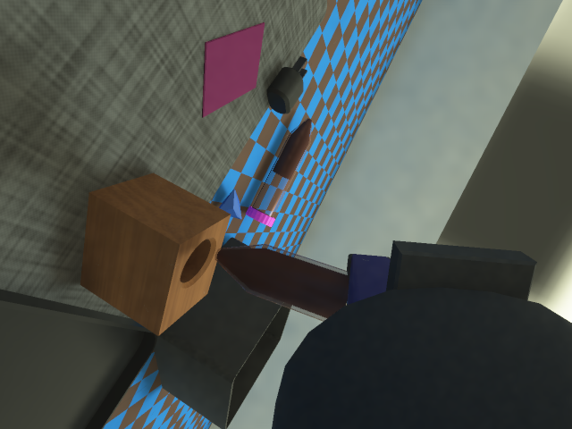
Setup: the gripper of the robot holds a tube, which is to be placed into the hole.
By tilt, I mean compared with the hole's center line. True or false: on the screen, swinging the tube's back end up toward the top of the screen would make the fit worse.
True
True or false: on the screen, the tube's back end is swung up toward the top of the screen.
True
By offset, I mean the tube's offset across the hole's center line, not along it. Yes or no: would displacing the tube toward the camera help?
No
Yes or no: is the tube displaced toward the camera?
Yes
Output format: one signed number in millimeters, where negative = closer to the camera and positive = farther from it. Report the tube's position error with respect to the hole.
-11.3
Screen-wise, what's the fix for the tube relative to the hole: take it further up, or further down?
Take it further down on the screen.
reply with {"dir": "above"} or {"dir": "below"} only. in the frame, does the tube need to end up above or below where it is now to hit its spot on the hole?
{"dir": "below"}
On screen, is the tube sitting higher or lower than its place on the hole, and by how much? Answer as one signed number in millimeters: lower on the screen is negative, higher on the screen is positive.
+7.9 mm
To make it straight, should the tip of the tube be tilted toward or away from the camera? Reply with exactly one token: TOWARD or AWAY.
TOWARD
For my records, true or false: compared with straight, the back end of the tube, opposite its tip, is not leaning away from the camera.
True
